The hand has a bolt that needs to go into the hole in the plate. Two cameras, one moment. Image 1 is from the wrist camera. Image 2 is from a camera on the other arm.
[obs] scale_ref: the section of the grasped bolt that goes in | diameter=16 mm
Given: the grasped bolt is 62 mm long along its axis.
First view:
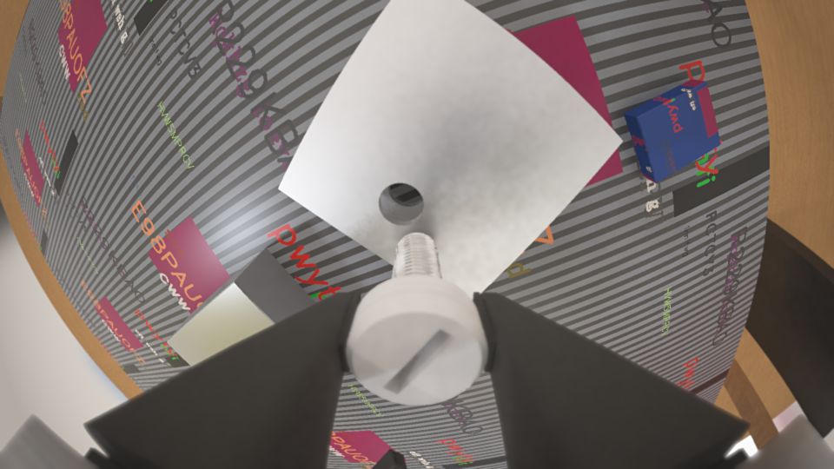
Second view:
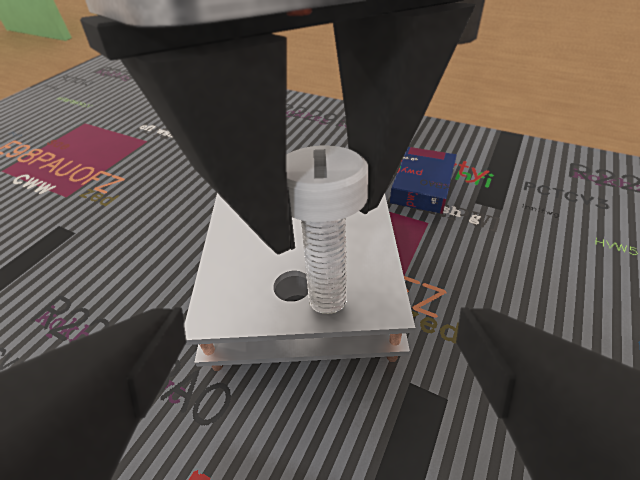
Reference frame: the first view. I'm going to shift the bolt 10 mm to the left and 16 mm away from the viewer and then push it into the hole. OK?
Not yet. That move goes the wrong way. Tilt the bolt's back end 4° to the left and 9° away from the viewer, pivoting on its leading end. Move the bolt 10 mm to the left and 16 mm toward the viewer. Then push it straight in.
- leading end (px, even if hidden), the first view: (417, 251)
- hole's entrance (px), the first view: (401, 204)
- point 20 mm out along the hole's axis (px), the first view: (391, 228)
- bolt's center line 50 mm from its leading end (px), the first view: (417, 331)
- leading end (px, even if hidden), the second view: (327, 300)
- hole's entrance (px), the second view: (292, 285)
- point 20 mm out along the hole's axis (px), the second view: (287, 255)
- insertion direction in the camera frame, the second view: [0.05, 0.70, 0.72]
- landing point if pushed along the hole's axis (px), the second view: (328, 304)
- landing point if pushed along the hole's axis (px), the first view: (417, 247)
